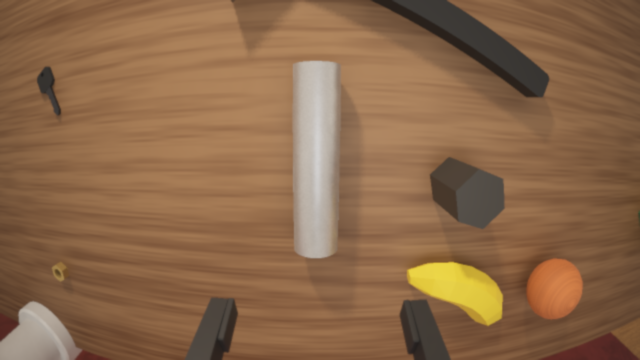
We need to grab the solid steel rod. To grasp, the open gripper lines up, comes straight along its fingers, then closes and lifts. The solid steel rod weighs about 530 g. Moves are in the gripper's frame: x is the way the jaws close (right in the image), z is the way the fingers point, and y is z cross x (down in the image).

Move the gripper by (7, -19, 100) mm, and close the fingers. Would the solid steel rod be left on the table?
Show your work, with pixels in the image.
Open fingertips: (278, 157) and (382, 158)
Their height above the table: 4 mm
Way in: clear.
The fingers overlap it by 25 mm from their tips.
Width at the pads: 27 mm
Once gripped, the pads press on it head-on.
Weight: about 530 g
Center of mass: (316, 160)
The pads can hold that.
Answer: No

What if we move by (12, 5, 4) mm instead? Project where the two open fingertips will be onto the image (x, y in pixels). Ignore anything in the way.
(268, 306) and (423, 304)

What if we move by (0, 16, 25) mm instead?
(252, 287) and (385, 288)
